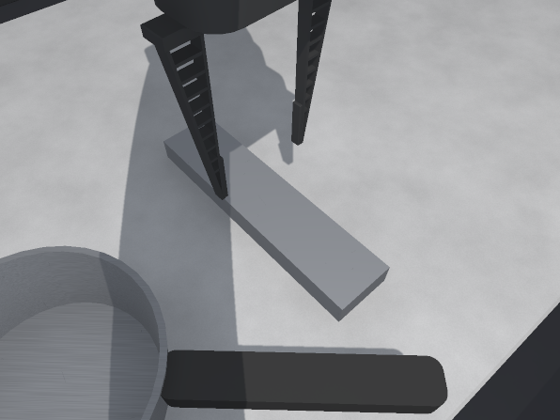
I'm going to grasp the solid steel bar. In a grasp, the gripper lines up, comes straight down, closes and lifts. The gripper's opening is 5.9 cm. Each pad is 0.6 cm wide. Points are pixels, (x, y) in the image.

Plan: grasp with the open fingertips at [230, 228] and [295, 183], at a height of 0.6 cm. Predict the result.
It's held firmly, and lifts cleanly.
